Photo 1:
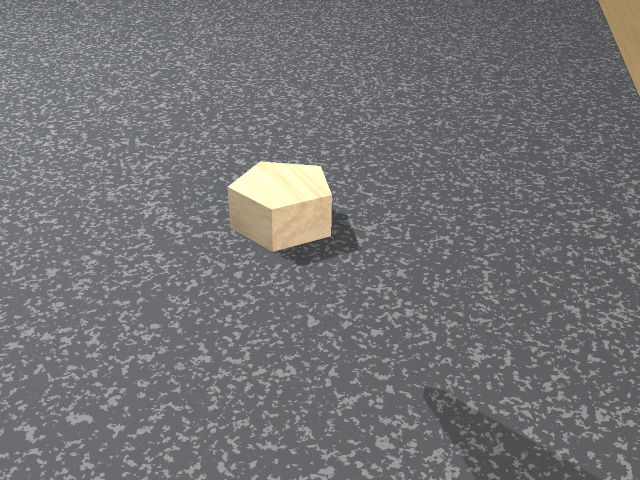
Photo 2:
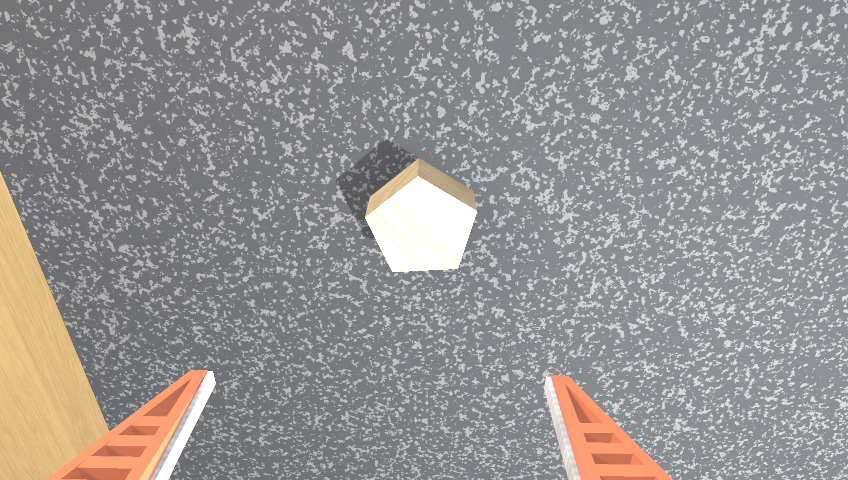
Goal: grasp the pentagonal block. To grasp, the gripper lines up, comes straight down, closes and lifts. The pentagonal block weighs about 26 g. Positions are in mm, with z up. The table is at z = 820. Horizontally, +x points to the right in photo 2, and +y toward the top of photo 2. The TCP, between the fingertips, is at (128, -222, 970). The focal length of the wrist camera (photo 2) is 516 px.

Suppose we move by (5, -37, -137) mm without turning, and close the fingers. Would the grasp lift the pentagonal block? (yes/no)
yes
